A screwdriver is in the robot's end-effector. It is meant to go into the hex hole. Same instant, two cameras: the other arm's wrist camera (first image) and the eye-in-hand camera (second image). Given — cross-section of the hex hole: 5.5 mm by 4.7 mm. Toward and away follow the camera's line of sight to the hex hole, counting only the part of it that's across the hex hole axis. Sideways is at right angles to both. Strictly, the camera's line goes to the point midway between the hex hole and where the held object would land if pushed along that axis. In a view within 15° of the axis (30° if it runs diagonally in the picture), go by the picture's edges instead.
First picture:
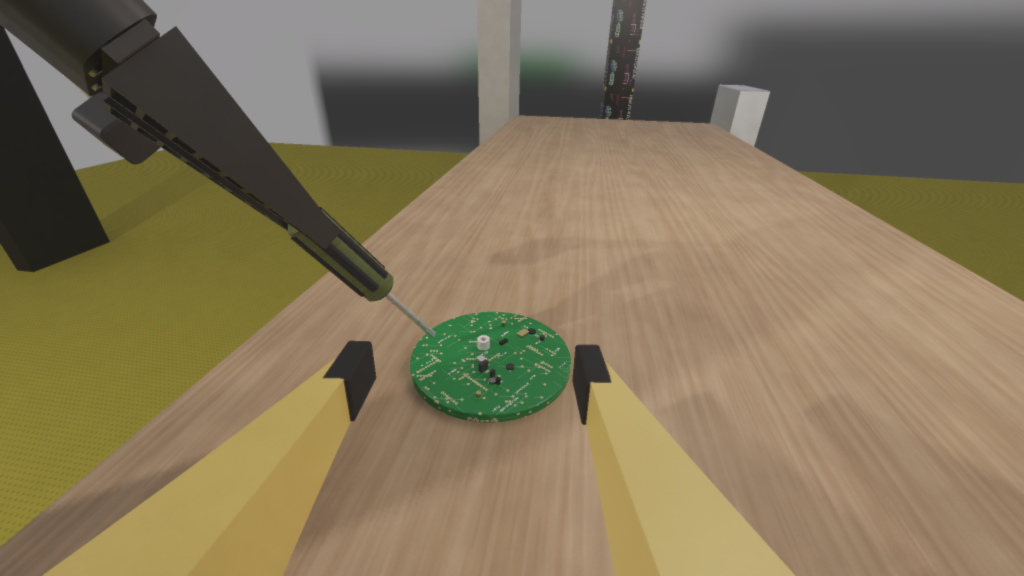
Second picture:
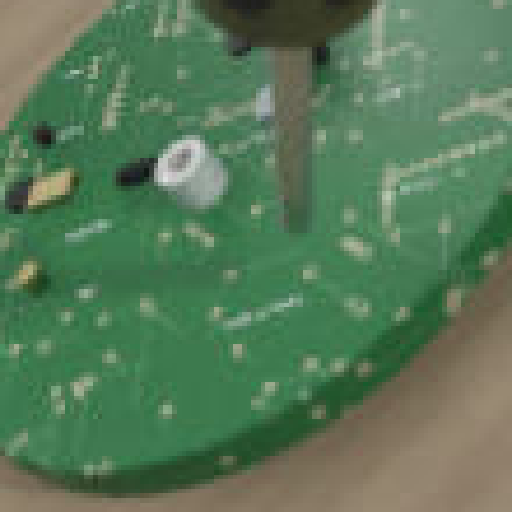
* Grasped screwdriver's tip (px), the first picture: [433, 335]
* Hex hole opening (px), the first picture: [483, 338]
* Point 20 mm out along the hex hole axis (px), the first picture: [483, 317]
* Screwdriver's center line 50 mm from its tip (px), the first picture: [388, 295]
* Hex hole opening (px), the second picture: [179, 161]
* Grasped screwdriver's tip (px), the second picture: [295, 222]
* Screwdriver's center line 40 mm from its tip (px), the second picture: [290, 57]
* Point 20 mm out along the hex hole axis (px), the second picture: [104, 80]
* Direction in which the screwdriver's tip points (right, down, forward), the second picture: [0.00, 0.66, 0.75]
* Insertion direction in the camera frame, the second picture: [0.52, 0.70, 0.49]
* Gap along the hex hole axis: 4 mm
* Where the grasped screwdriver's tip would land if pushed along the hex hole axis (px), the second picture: [312, 240]
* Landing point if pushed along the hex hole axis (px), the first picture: [433, 339]
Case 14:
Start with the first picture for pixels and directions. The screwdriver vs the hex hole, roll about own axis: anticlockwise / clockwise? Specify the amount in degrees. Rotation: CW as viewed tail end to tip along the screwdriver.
Hard to tell from this view: probably between 13 deg clockwise and 22 deg anticlockwise. I'd look again from closer, or from another side.
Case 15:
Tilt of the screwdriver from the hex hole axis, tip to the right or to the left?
Right
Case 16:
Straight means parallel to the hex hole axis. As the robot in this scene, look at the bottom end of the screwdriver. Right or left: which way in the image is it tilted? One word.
right
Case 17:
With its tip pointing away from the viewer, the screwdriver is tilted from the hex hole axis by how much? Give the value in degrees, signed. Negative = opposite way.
12
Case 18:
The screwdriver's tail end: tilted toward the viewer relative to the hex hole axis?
Yes
